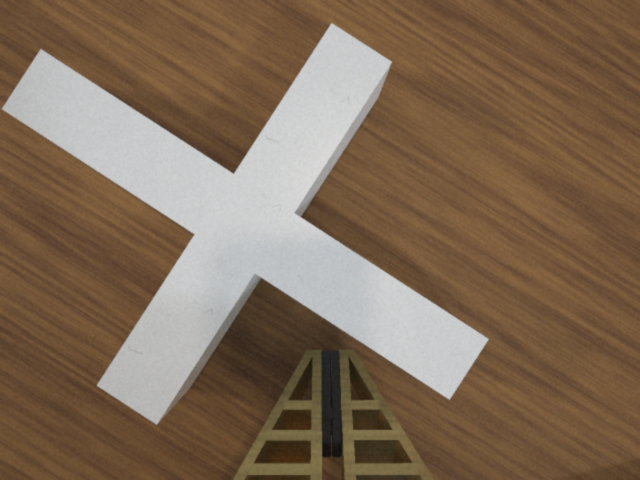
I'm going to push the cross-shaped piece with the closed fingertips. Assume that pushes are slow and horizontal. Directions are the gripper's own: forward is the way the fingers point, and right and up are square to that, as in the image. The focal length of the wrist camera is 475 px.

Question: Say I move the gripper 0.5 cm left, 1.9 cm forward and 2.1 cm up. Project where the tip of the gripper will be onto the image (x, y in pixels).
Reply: (313, 262)

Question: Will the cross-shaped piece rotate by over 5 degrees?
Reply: Yes

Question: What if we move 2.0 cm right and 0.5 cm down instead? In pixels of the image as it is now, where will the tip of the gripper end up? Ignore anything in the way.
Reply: (396, 367)

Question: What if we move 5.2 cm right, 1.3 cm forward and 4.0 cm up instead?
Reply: (536, 221)

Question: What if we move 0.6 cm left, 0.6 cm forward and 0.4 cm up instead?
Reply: (308, 333)
